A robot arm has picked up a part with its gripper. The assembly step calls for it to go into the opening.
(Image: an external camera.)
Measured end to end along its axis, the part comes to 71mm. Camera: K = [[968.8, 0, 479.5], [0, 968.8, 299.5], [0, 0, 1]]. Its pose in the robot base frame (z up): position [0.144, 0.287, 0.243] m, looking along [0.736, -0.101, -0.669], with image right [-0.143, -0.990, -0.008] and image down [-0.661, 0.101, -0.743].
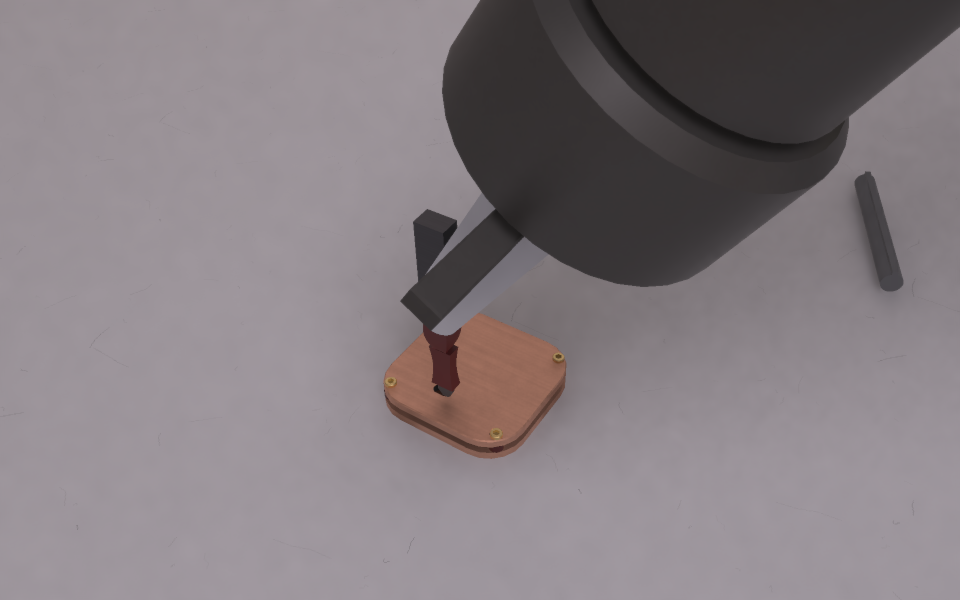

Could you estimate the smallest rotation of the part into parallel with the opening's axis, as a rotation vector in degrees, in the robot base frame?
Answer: [1, 0, 0]
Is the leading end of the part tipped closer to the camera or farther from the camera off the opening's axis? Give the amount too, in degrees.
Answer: 0°
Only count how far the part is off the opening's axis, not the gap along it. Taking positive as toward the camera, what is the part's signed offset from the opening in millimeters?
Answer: +3.3 mm
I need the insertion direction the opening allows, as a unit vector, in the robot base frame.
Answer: [0.00, 0.00, -1.00]
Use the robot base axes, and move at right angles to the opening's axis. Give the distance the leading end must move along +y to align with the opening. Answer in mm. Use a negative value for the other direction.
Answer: +1.1
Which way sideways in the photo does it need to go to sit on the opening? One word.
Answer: left
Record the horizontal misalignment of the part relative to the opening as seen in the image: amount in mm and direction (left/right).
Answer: 1.4 mm right
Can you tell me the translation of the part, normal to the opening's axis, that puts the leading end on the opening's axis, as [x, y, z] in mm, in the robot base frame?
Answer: [3.4, 1.1, 0.0]
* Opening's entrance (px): x=442, y=390
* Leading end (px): x=446, y=394
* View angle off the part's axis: 42°
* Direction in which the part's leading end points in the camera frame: [0.02, 0.74, 0.67]
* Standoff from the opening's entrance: 1.5 mm
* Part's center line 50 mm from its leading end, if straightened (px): x=441, y=277
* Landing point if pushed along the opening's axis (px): x=446, y=397
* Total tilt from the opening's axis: 1°
